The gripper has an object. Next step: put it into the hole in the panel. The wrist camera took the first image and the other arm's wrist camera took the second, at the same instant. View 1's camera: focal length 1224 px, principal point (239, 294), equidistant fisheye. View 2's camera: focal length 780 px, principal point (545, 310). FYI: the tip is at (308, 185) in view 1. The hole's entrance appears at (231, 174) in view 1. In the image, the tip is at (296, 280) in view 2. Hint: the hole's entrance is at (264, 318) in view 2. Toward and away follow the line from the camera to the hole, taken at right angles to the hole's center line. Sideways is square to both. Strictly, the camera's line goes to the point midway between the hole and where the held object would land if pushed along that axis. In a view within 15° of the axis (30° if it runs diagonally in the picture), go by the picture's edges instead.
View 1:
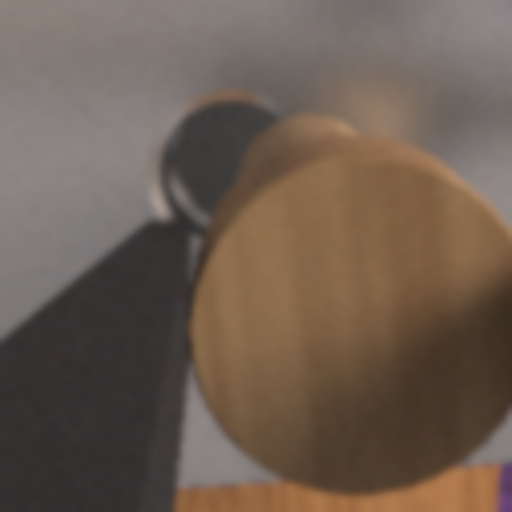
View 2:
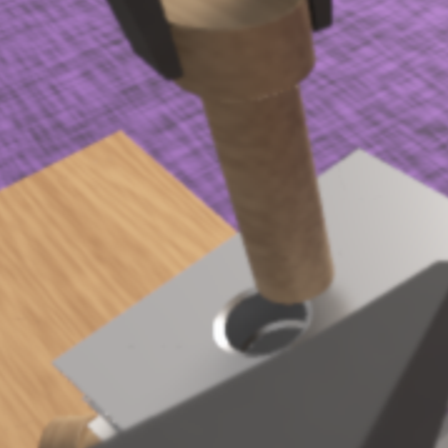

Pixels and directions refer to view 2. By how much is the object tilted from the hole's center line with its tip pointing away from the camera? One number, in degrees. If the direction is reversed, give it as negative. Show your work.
Tip at (296, 280)
50 mm back along its center line: (265, 153)
If it were straight, that would be at (248, 161)
The difference has a component of 3.0 px away from the camera
At about 2.21 px/mm, that's 3.0 / 2.21 = 1.4 mm
Its rear end leans asin(1.4 / 50) = 2° that way, so its tip points towards the camera
Answer: -2
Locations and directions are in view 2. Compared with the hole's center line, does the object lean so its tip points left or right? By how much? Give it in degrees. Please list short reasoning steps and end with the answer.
Tip at (296, 280)
50 mm back along its center line: (265, 153)
If it were straight, that would be at (248, 161)
The difference has a component of 19.1 px right
At about 3.69 px/mm, that's 19.1 / 3.69 = 5.2 mm
Its rear end leans asin(5.2 / 50) = 6° that way, so its tip points left
Answer: Left, 6°
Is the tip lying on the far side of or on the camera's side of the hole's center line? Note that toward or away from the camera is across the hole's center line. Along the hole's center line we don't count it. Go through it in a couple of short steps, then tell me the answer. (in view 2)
Tip at (296, 280), hole at (264, 318)
Gap along the axis ≈ 7.6 mm
Pushed straight in, it lands at (302, 295)
Its miss has a component of 7.9 px away from the camera
Scale that way ≈ 2.19 px/mm
Offset = 7.9 / 2.19 = 3.6 mm
Answer: Far side
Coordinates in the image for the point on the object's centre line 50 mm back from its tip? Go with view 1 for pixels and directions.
(330, 241)
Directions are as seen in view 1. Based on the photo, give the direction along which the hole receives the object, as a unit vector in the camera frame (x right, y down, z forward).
[0.10, -0.24, 0.97]
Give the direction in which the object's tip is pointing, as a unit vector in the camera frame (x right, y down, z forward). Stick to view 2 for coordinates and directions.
[-0.06, 0.69, 0.72]
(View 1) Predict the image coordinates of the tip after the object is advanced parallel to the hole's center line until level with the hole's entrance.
(310, 178)
